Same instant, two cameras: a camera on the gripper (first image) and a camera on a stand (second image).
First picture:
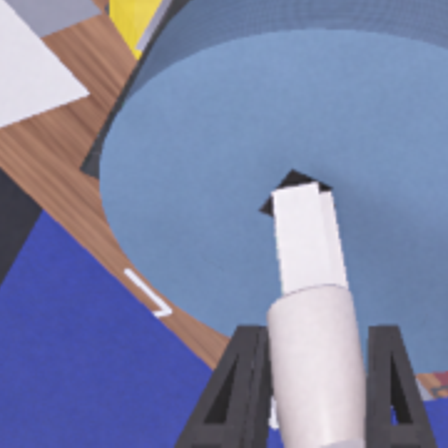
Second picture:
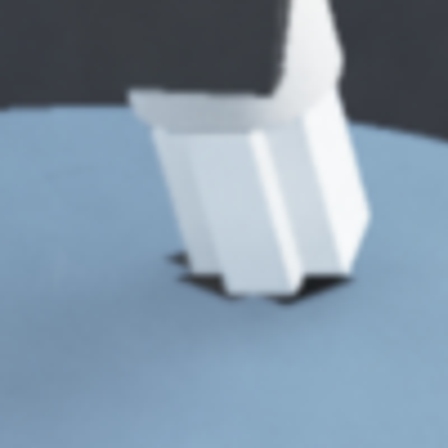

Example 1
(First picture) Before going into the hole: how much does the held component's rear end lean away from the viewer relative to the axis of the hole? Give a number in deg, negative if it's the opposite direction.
6
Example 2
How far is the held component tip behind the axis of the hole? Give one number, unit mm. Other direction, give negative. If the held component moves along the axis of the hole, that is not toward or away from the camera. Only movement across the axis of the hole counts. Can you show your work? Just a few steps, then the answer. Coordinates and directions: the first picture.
The first picture: tip at [295, 205], hole at [295, 199]
The second picture: tip at [281, 247], hole at [259, 269]
Let g be the gap along the axis, d the offset away from the first picture's camera, and s the offset to the right in the first picture
s ≈ 0.2 mm
In the first picture it looks 0.8 mm out along the axis: 0.81 g + 0.58 d = 0.8
In the second picture it looks 1.5 mm across the axis (right is positive): -0.91 d - 0.41 s = 1.5
Solving: g = 2.2 mm, d = -1.7 mm
Answer: -1.7
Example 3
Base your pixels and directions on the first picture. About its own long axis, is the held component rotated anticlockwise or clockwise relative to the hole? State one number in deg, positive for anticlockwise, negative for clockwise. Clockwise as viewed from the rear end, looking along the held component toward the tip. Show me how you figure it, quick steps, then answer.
Across its tip, its midline runs from [266, 210] to [323, 199]
Matched to the hole, that would run from [269, 203] to [320, 206]
So it's rolled about 27° anticlockwise
Answer: 27
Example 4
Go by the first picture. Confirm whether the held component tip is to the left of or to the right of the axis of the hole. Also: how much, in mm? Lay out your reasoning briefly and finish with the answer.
Tip at [295, 205], hole at [295, 199]
Gap along the axis ≈ 2.2 mm
Pushed straight in, it lands at [297, 192]
Its miss has a component of 1.2 px to the right
Scale that way ≈ 6.33 px/mm
Offset = 1.2 / 6.33 = 0.2 mm
Answer: 0.2 mm right
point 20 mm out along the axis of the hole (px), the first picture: [264, 328]
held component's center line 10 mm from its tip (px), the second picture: [251, 141]
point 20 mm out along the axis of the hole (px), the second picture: [268, 15]
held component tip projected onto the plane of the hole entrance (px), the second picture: [280, 274]
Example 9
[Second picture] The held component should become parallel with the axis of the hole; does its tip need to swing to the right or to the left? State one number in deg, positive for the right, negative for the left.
-14
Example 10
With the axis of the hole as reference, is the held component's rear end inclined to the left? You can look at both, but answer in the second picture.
yes
